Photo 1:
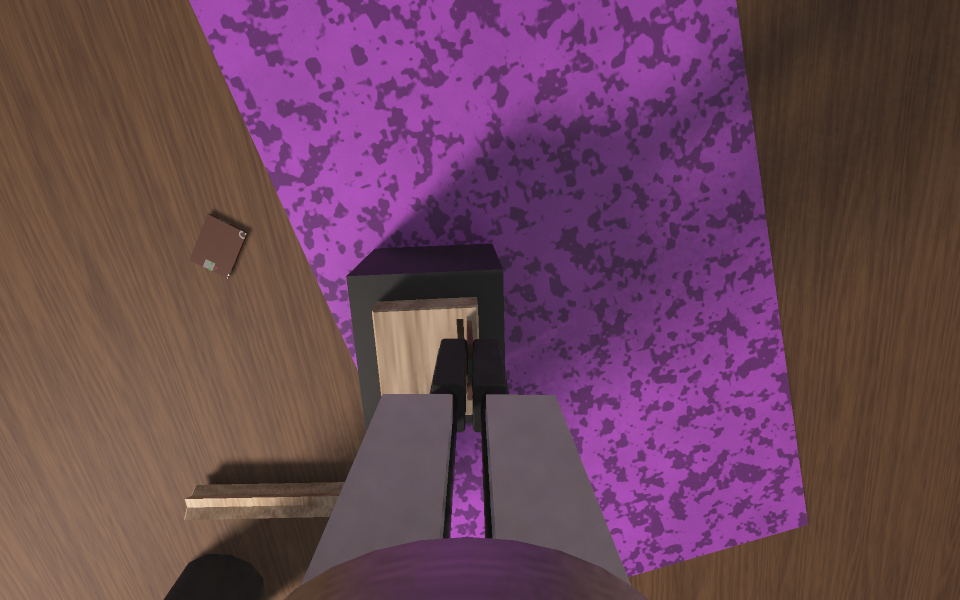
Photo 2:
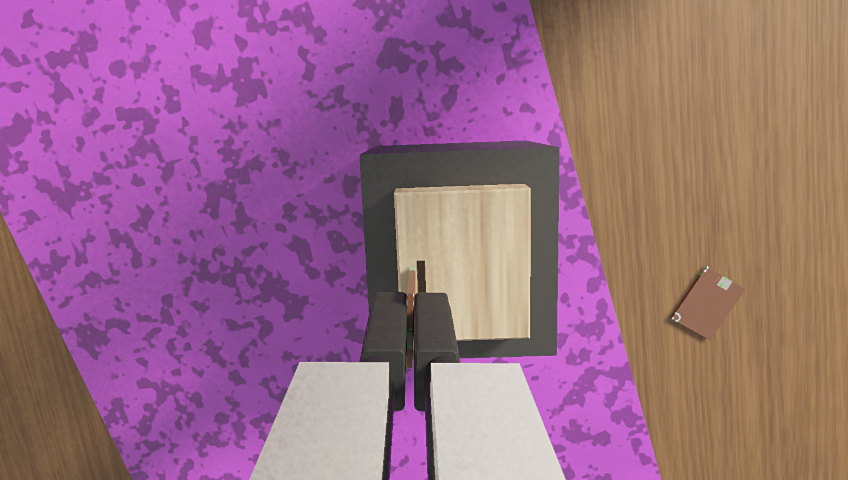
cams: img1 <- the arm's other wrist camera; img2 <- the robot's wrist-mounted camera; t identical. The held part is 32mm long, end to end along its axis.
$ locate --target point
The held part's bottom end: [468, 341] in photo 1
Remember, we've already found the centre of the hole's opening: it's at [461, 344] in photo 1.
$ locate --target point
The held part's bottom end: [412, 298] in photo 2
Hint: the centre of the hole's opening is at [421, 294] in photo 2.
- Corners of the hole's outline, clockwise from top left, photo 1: [456, 319], [463, 318], [465, 369], [459, 370]
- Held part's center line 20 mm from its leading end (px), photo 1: [469, 359]
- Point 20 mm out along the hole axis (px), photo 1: [461, 363]
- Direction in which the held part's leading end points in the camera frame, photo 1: [-0.04, -0.29, 0.96]
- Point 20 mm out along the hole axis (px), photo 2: [421, 313]
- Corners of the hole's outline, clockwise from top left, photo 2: [416, 260], [424, 260], [427, 327], [419, 327]
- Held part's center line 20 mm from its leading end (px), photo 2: [410, 317]
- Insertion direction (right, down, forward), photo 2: [0.01, -0.21, 0.98]
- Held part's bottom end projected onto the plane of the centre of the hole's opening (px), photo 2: [412, 298]
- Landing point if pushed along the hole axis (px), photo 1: [468, 341]

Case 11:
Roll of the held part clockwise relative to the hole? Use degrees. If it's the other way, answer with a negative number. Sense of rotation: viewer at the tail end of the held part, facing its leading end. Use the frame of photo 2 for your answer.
3

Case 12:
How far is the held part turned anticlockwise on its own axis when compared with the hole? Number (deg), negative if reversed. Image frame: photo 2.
-3

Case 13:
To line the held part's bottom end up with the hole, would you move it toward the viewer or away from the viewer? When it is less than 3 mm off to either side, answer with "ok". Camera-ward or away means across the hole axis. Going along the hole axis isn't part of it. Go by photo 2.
ok

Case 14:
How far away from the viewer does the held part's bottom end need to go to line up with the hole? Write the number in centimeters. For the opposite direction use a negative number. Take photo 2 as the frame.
-0.18

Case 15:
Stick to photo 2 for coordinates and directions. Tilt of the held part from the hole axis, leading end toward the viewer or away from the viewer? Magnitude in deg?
0°

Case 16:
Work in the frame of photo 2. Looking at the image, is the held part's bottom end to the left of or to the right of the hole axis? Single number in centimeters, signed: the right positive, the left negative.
-0.33

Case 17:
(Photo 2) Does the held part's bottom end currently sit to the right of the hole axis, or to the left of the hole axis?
Left
